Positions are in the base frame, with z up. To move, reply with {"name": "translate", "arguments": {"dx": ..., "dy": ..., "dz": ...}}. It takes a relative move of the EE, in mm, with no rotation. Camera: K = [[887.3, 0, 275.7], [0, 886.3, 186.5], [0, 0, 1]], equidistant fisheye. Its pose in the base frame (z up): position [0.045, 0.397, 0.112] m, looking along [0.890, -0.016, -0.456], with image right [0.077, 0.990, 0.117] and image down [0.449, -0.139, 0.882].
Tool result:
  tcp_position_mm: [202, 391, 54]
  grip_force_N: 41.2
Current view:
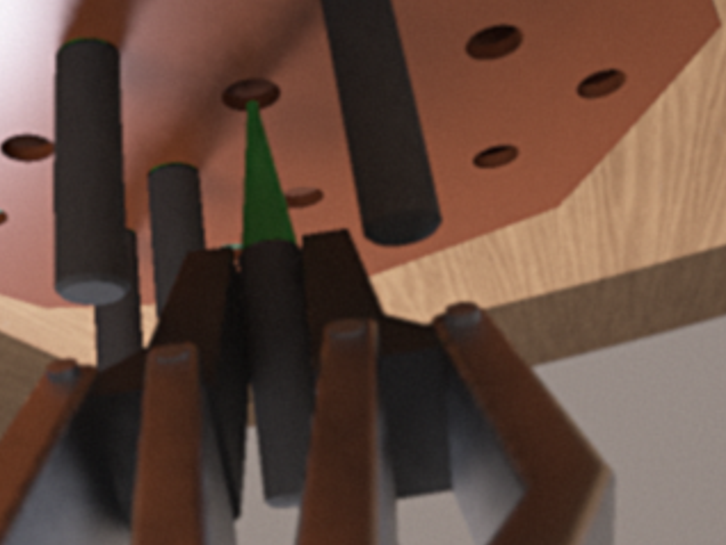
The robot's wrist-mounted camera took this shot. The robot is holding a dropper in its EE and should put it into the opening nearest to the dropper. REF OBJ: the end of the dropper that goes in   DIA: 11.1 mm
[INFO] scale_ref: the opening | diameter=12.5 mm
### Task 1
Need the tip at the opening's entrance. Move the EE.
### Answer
{"name": "translate", "arguments": {"dx": 0, "dy": 0, "dz": -2}}
